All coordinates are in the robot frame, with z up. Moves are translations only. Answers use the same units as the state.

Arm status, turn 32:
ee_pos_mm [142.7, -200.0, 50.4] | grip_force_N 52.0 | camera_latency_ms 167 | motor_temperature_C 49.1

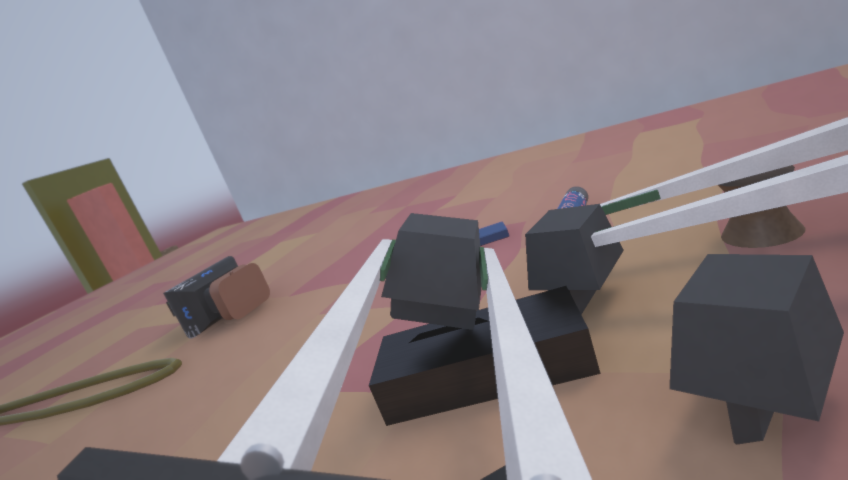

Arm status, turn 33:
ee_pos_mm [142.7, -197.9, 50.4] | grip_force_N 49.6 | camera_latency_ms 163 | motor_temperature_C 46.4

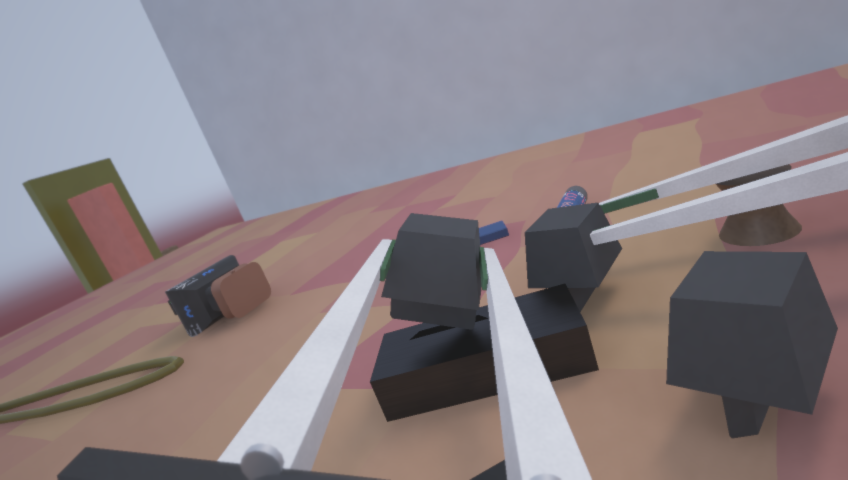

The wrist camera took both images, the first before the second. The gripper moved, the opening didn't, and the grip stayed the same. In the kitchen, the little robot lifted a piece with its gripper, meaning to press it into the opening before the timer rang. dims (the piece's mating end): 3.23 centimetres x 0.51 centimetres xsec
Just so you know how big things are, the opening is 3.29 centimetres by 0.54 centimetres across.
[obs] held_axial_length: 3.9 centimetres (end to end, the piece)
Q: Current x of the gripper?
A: 142.7 mm

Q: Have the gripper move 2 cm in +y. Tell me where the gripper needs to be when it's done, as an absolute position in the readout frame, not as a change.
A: [142.7, -177.9, 50.4]

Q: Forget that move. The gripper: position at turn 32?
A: [142.7, -200.0, 50.4]
